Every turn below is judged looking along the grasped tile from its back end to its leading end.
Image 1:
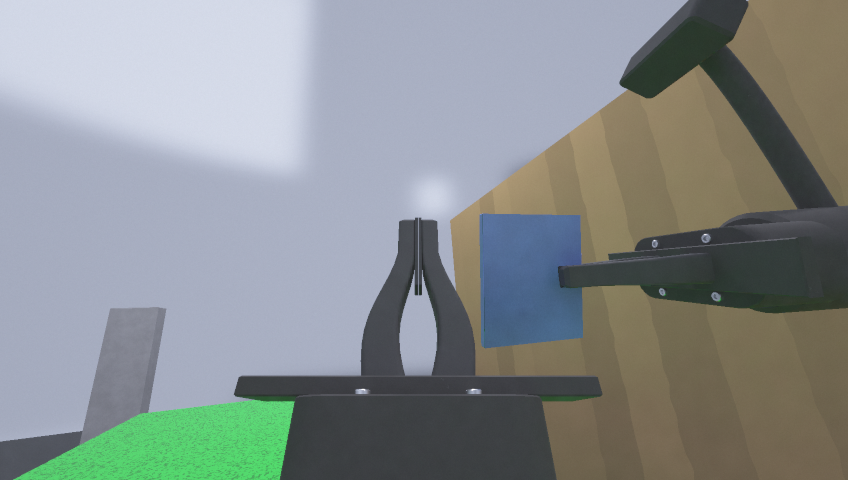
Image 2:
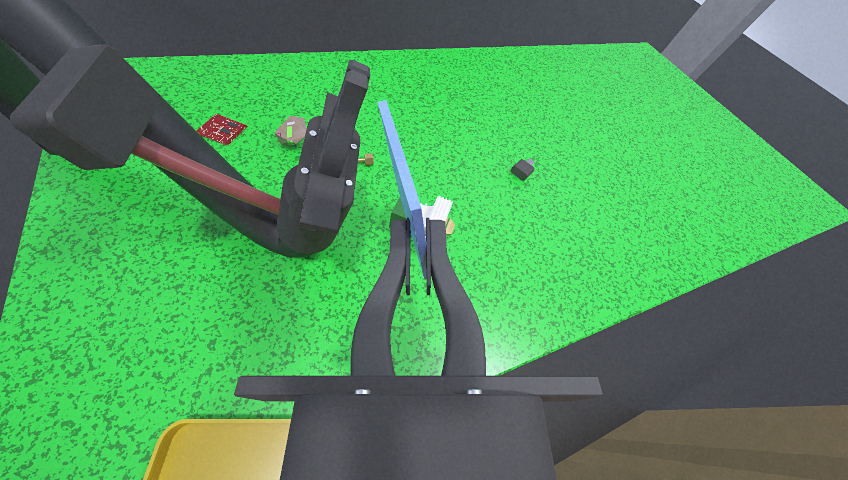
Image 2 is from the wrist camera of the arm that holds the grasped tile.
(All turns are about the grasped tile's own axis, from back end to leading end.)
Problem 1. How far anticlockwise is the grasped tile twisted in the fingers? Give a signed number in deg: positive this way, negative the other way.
5
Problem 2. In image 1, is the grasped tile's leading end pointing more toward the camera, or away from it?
Toward
